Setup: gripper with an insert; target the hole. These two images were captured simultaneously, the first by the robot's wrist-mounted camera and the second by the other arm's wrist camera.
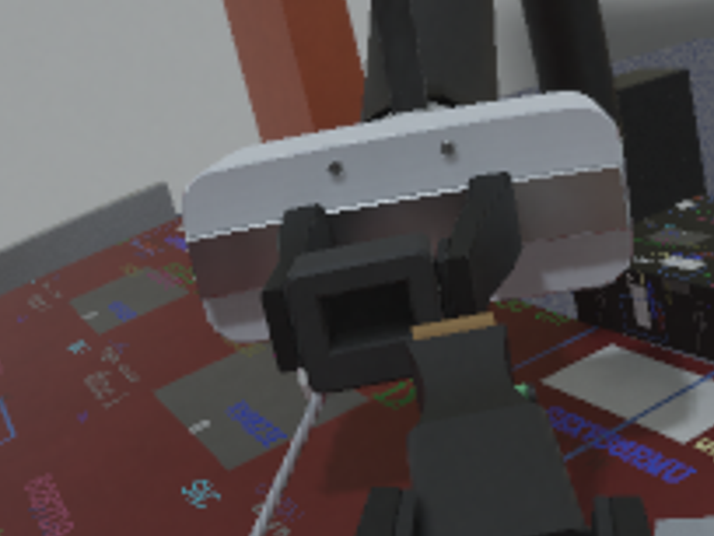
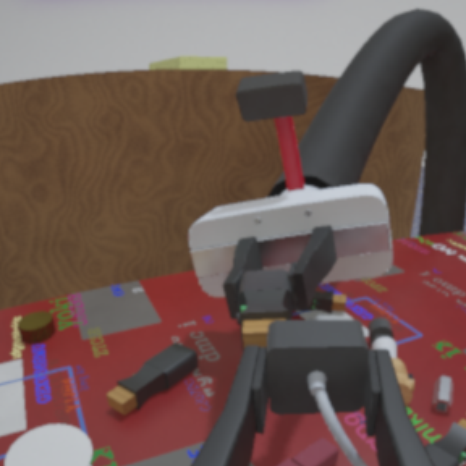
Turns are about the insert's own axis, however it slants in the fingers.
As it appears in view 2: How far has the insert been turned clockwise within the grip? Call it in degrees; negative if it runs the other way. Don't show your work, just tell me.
9

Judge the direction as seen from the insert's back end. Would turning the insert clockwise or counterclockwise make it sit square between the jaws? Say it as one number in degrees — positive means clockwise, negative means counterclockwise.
9
